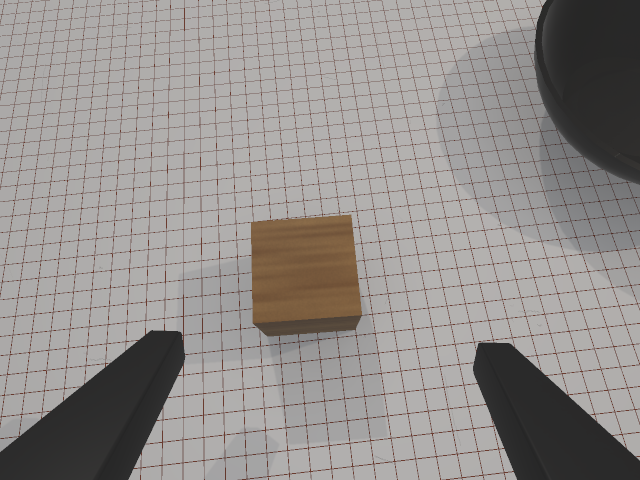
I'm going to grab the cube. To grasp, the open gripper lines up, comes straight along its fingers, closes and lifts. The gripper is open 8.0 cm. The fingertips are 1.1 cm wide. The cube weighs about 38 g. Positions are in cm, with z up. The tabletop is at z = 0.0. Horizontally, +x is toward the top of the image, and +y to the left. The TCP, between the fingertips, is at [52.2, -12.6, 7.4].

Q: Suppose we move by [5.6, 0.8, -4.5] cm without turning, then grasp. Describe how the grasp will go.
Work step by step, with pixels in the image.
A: Open fingertips: [213, 220] and [403, 226]
Their height above the table: 2.9 cm
Way in: clear.
The fingers overlap it by 2.0 cm from their tips.
Width at the pads: 4.0 cm
Once gripped, the pads press on it head-on.
Weight: about 38 g
Center of mass: [306, 279]
The pads can hold that.
Answer: It's held firmly, and lifts cleanly.
